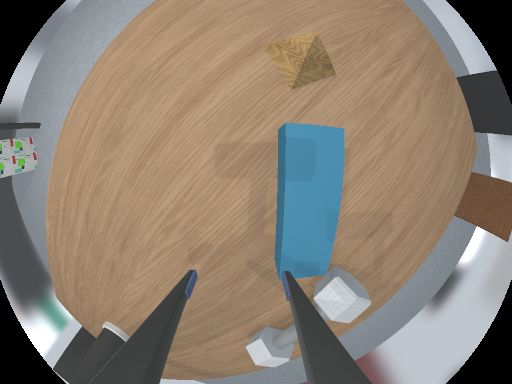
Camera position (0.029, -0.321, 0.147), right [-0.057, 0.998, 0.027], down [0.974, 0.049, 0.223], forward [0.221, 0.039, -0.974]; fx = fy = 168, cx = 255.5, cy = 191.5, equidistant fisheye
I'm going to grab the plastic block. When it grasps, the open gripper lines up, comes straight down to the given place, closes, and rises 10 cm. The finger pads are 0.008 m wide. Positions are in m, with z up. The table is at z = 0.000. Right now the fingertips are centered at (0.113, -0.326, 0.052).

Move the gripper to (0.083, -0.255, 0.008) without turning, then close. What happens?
A finger hits the plastic block on the way in.

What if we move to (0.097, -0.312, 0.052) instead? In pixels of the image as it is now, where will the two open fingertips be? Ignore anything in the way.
(214, 258) and (304, 256)

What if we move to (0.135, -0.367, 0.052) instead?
(157, 283) and (226, 292)

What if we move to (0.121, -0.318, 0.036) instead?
(212, 269) and (287, 269)

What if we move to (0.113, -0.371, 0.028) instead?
(159, 249) and (224, 254)

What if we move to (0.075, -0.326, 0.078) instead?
(175, 249) and (300, 251)

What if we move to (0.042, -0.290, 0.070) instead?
(248, 185) and (363, 185)

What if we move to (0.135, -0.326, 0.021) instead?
(207, 270) and (273, 271)
